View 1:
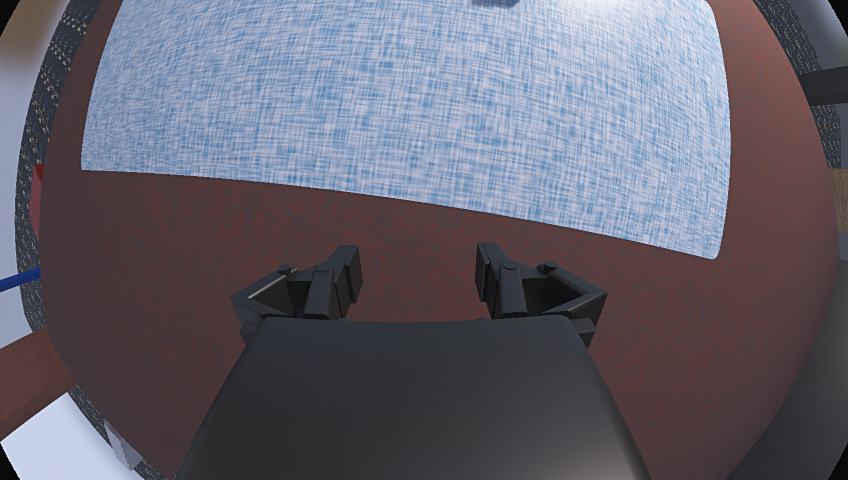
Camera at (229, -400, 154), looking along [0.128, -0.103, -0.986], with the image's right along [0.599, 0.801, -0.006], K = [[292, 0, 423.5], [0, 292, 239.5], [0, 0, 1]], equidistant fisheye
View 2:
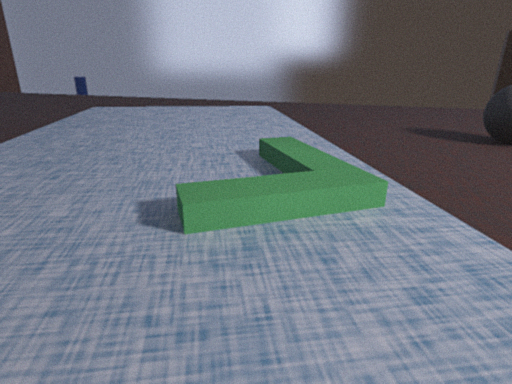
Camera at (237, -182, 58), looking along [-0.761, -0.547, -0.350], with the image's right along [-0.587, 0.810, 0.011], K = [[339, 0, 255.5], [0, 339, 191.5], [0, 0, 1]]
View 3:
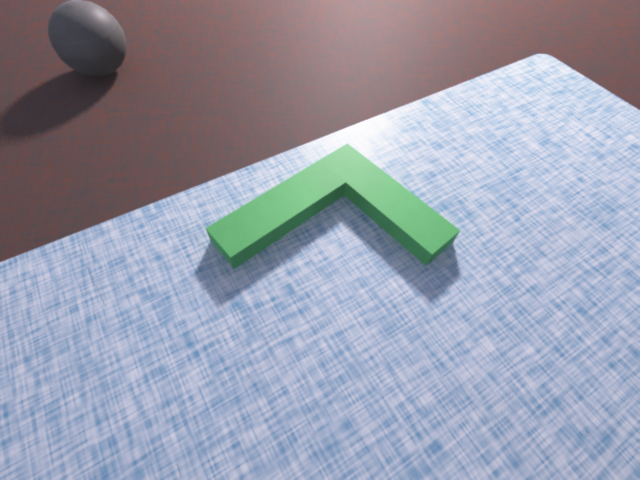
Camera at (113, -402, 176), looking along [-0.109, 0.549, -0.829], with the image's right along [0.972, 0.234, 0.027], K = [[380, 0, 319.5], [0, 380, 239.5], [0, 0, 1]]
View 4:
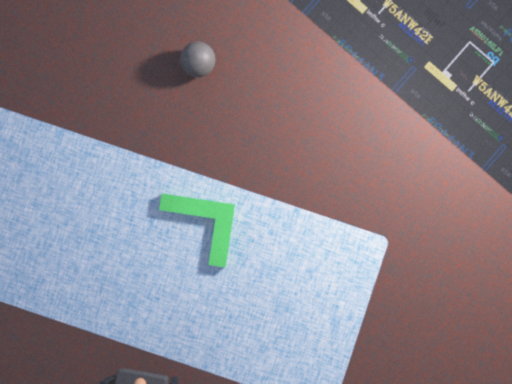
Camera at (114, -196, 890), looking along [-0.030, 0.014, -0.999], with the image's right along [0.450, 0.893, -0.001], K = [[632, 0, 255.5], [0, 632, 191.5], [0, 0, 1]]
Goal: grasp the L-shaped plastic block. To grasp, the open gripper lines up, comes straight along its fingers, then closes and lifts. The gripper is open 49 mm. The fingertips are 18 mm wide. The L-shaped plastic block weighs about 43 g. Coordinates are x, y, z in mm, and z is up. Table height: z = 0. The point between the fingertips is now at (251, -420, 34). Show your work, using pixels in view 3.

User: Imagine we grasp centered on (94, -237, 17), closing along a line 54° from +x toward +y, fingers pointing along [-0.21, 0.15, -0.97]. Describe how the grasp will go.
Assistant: Open fingertips: (316, 179) and (376, 142)
Their height above the table: 17 mm
Way in: clear.
Between the pads: nothing. They close 3 mm short of it.
Answer: The fingers miss it, and close on air.
